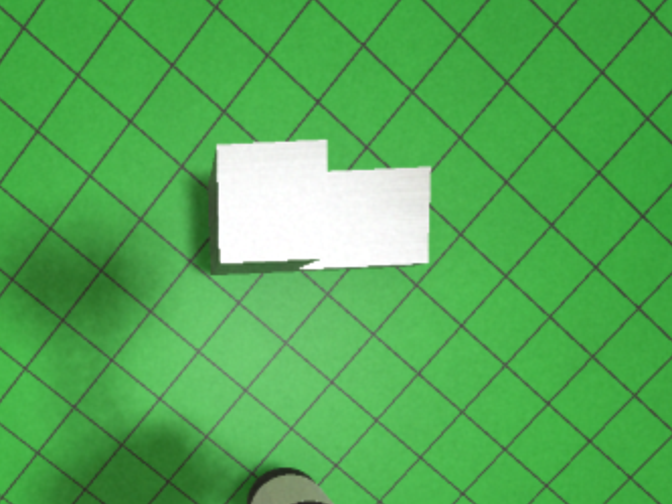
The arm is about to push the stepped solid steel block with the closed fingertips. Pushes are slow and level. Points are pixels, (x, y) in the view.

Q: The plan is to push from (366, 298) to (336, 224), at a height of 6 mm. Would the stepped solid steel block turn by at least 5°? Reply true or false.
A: true
